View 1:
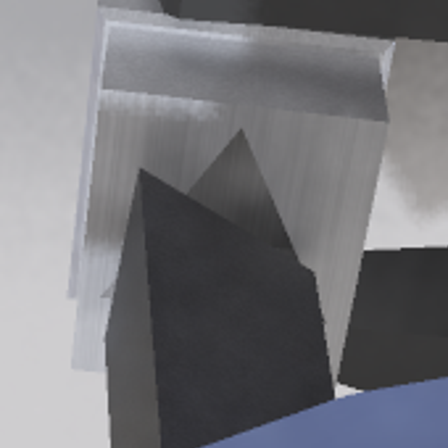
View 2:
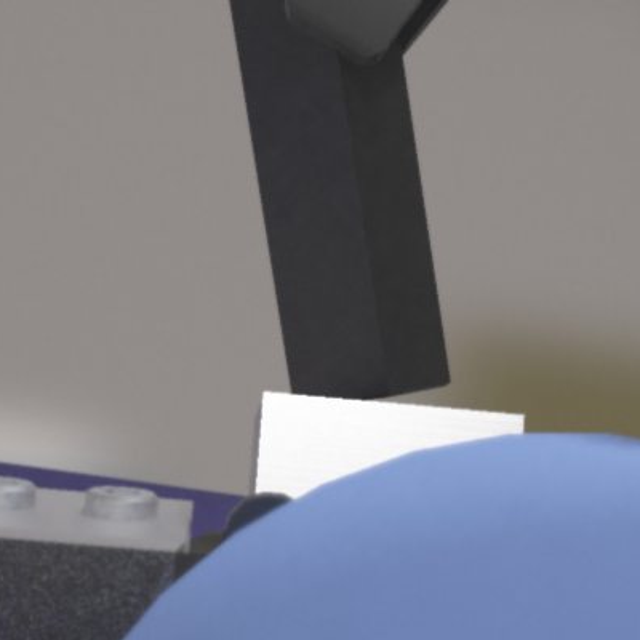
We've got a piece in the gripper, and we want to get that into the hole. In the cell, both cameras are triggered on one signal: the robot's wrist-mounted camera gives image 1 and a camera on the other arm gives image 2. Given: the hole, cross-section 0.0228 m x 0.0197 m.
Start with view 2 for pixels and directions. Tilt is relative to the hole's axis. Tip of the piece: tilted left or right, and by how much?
Right by 13°
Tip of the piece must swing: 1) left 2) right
1
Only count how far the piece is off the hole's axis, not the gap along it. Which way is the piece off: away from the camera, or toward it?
away
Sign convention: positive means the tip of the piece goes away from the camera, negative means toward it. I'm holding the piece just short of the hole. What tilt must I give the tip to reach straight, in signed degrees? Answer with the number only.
-9
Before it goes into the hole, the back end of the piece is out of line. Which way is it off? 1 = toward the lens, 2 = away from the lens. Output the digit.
1
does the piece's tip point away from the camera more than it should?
yes
